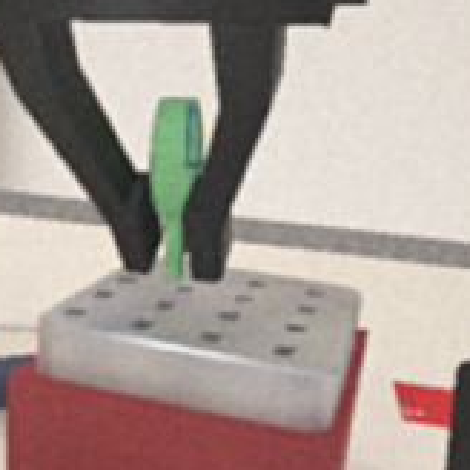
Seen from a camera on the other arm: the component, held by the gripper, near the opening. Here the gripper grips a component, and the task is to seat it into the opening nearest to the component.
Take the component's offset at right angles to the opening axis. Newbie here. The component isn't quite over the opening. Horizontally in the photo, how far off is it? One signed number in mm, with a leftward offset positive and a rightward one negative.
-3 mm
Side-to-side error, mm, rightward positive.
3 mm
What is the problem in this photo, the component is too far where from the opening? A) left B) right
B
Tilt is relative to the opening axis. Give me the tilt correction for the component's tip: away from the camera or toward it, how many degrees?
Toward the camera, 5°
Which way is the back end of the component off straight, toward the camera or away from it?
Toward the camera, by 5°.
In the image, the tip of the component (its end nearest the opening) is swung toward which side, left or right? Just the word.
right
